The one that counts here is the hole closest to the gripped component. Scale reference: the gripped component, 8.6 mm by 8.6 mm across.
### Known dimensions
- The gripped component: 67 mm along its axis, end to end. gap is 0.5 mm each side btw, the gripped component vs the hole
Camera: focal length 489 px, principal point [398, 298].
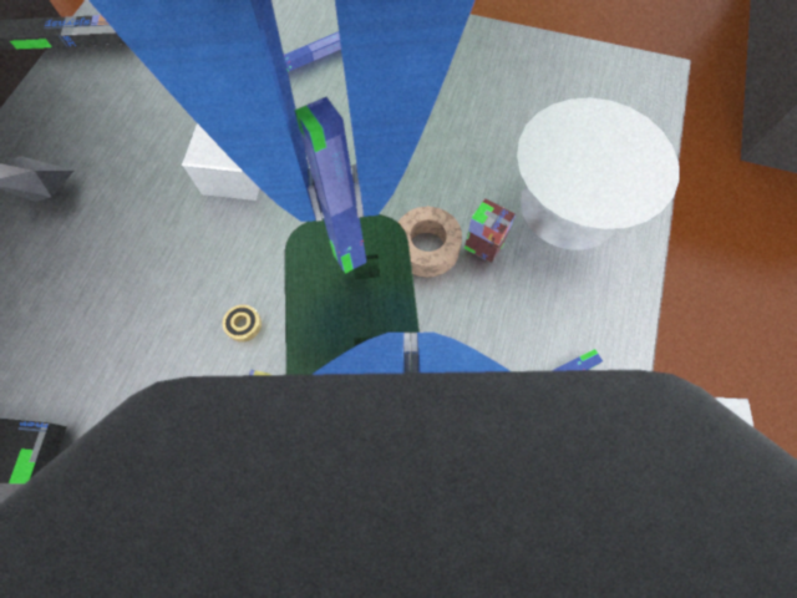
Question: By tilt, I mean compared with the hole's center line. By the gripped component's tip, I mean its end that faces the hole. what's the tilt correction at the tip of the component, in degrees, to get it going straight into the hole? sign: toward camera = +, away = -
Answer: -4°

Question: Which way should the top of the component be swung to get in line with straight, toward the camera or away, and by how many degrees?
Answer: Toward the camera, 4°

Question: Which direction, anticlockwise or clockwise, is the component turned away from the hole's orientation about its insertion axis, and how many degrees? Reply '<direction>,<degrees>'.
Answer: anticlockwise,25

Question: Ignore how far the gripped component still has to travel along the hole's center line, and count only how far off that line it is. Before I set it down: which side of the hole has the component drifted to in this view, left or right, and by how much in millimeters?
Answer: Left, 5.3 millimeters

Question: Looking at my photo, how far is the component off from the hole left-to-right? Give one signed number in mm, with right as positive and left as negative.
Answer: -5.3 mm

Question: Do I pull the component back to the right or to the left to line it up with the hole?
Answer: right

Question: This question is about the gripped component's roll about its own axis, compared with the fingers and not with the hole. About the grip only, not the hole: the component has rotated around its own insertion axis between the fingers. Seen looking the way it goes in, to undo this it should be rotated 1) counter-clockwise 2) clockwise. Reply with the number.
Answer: 2

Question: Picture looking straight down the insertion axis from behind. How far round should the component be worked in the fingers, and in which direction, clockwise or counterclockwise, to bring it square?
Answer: 25° clockwise

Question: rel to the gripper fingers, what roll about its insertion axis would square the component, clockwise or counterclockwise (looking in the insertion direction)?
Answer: clockwise
